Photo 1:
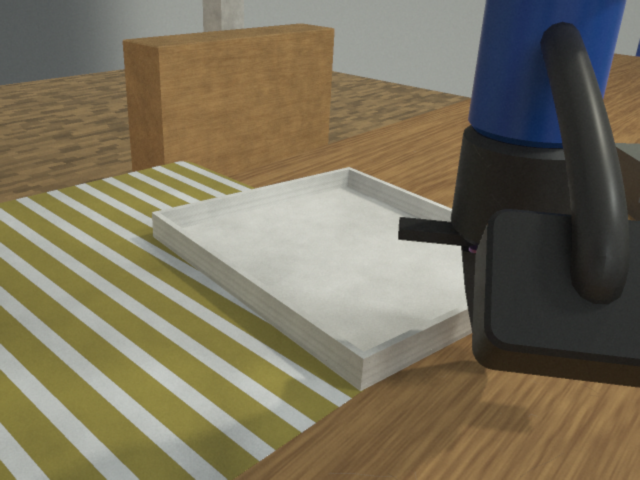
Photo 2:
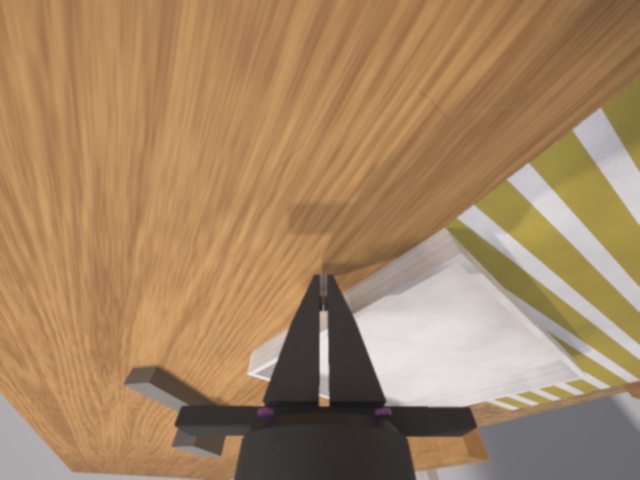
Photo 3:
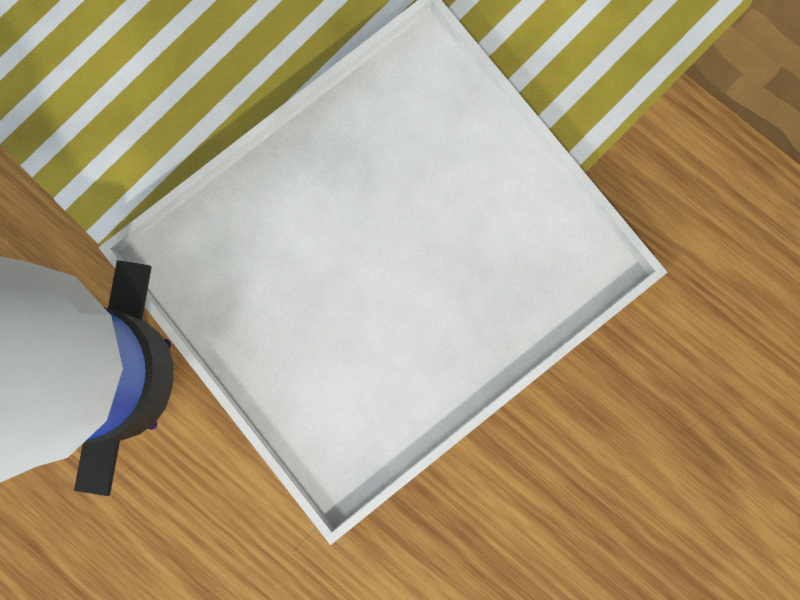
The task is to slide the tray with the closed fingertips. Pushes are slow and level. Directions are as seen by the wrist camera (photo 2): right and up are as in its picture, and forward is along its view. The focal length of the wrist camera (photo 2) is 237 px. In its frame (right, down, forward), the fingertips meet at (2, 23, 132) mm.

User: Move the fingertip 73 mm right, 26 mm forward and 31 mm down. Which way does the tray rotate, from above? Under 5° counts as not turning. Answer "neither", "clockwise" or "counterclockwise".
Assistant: clockwise

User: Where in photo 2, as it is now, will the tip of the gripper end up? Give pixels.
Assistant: (431, 322)

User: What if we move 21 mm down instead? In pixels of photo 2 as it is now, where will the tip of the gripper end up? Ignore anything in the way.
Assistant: (323, 318)

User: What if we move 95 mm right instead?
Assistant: (493, 282)

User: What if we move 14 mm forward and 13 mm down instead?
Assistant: (323, 299)
